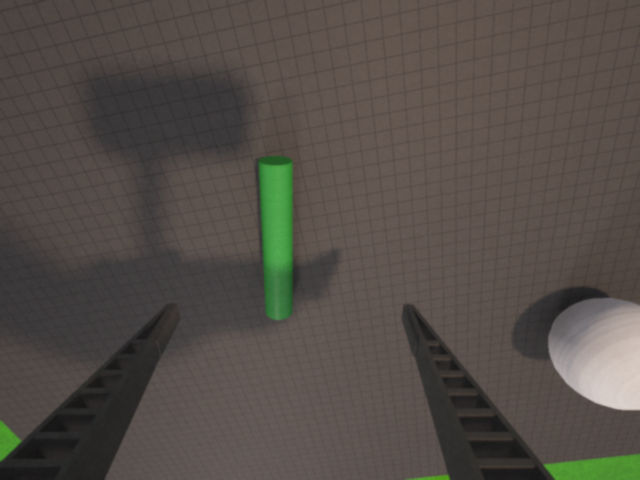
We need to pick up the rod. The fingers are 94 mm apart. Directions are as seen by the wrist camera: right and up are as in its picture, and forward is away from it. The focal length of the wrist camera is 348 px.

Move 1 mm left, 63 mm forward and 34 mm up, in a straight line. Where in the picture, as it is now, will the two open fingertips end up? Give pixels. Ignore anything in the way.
(220, 232) and (376, 233)

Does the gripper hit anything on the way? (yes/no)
no

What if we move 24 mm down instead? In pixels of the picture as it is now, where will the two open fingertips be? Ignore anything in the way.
(179, 368) and (402, 369)
